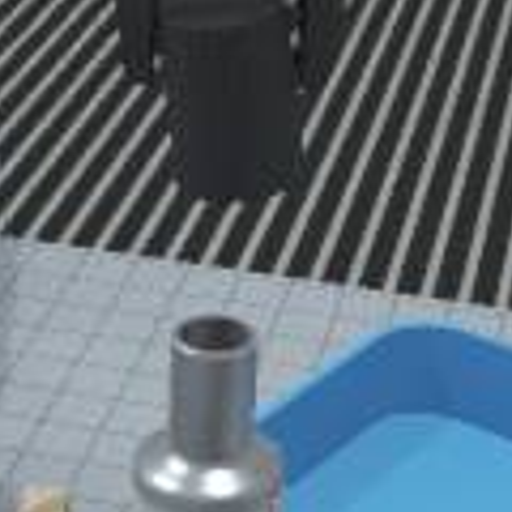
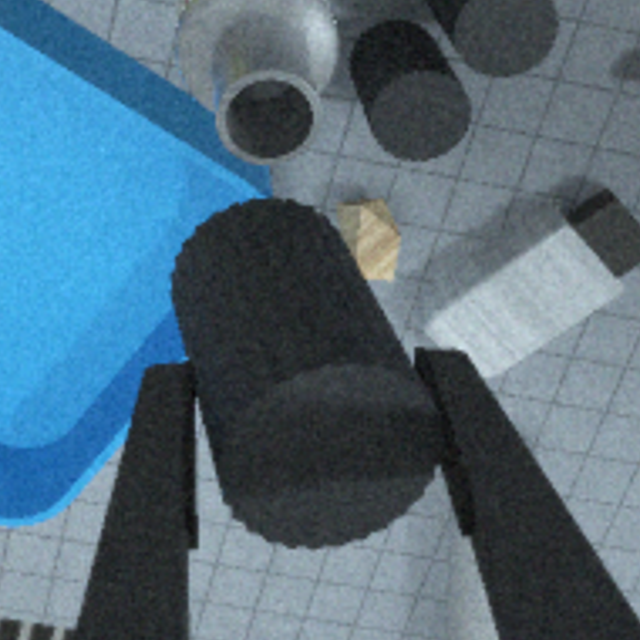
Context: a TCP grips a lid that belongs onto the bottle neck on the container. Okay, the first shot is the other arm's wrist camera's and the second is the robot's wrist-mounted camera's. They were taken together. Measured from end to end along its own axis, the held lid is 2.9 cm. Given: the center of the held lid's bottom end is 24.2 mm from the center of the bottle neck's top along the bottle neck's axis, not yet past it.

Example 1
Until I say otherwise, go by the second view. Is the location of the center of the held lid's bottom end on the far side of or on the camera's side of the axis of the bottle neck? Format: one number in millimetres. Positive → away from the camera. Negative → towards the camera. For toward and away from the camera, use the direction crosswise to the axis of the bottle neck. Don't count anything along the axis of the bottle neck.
7.1
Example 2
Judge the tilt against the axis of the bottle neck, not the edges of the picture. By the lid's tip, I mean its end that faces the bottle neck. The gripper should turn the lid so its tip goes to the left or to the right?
So the tip goes to the right.
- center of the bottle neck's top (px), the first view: (215, 334)
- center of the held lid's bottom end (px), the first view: (240, 175)
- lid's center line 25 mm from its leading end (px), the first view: (223, 26)
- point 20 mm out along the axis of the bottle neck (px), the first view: (221, 219)
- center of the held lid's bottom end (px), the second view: (260, 277)
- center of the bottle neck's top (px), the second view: (269, 119)
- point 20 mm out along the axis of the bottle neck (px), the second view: (283, 198)
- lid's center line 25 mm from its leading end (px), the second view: (321, 432)
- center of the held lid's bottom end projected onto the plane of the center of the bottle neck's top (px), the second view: (247, 171)
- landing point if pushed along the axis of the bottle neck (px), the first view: (232, 312)
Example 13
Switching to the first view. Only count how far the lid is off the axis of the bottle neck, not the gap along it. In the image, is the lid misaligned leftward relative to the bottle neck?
No
